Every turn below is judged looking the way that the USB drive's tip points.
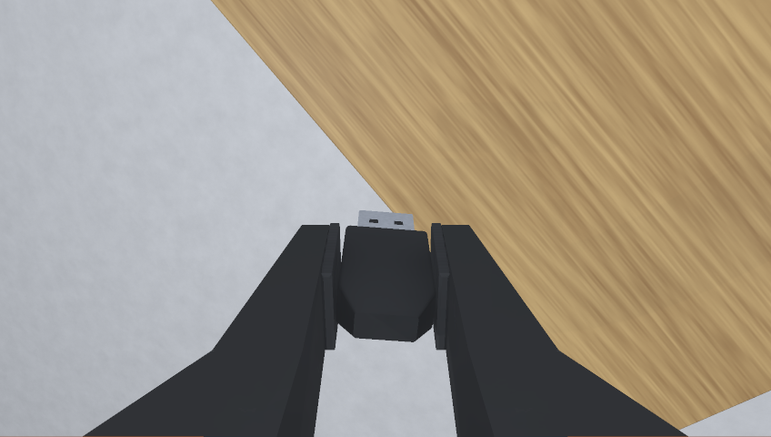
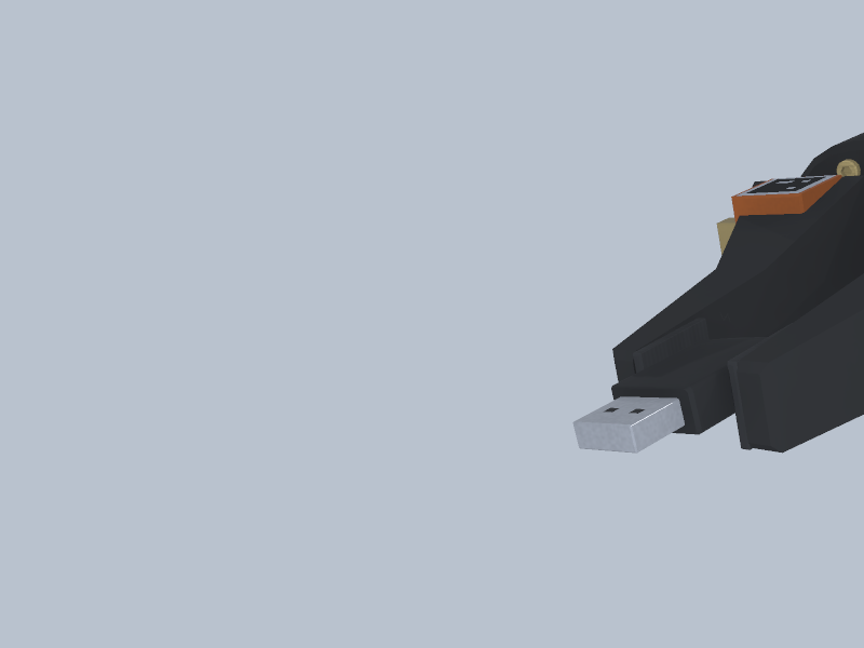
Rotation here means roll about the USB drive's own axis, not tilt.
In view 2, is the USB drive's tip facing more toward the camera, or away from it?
Toward
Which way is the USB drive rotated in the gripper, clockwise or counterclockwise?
Clockwise
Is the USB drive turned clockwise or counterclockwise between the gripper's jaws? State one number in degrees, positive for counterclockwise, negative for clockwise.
-5
